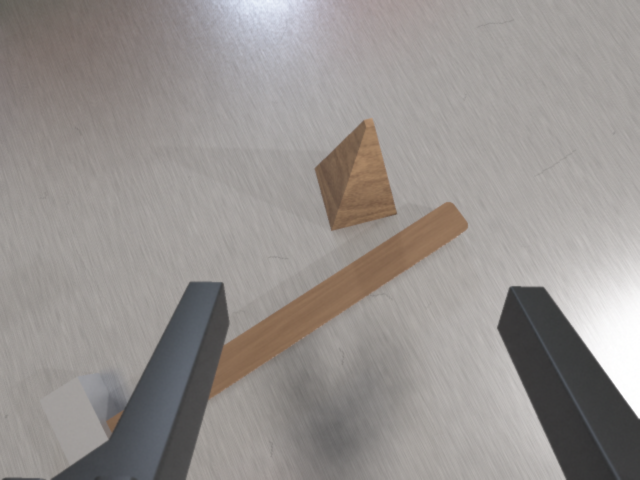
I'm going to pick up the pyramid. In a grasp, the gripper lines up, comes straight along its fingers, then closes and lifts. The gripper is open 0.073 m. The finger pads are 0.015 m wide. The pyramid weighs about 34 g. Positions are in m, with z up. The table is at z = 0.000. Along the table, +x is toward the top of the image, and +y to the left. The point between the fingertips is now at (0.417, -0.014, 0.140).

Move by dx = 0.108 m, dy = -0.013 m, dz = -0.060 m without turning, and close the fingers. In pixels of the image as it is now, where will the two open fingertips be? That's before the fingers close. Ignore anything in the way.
(295, 73) and (457, 74)

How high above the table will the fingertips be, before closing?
0.080 m

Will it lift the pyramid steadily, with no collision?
No.
